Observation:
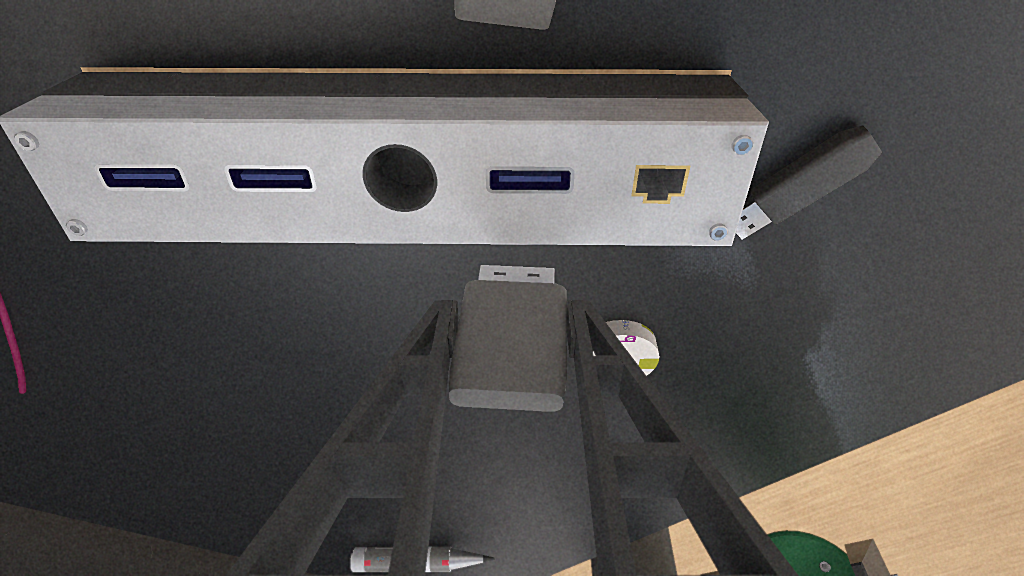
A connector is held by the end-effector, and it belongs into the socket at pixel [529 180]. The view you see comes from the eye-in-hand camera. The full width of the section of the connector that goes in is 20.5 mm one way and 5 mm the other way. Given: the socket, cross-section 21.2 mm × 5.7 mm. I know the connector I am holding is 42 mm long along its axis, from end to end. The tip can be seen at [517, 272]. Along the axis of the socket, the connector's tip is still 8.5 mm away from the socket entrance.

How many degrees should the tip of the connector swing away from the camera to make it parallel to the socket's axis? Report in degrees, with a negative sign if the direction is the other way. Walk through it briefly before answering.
If it were straight, the connector would be seen about 37° from end-on
It's seen about 43° from end-on
Its tail end leans 43 - 37 = 6° away from the camera, so its tip points toward the camera
Answer: 6
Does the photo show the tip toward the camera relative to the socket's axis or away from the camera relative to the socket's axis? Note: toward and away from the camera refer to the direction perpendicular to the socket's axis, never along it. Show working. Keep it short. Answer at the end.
Tip at [517, 272], socket at [529, 180]
Gap along the axis ≈ 8.5 mm
Pushed straight in, it lands at [517, 254]
Its miss has a component of 74.4 px away from the camera
Scale that way ≈ 3.12 px/mm
Offset = 74.4 / 3.12 = 23.8 mm
Answer: away
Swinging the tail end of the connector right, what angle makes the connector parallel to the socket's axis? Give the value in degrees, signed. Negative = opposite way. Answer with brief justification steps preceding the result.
Tip at [517, 272]
30 mm back along its center line: [509, 358]
If it were straight, that would be at [516, 349]
The difference has a component of 7.4 px left
At about 4.23 px/mm, that's 7.4 / 4.23 = 1.7 mm
Its tail end leans asin(1.7 / 30) = 3° that way, so its tip points right
Answer: 3
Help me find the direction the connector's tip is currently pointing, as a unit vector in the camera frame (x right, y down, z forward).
[0.07, -0.70, 0.71]
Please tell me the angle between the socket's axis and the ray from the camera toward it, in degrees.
27
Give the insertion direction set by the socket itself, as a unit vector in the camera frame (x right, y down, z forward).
[0.01, -0.62, 0.78]
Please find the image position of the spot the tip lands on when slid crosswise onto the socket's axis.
[530, 196]
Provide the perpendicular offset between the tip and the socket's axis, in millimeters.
24.1
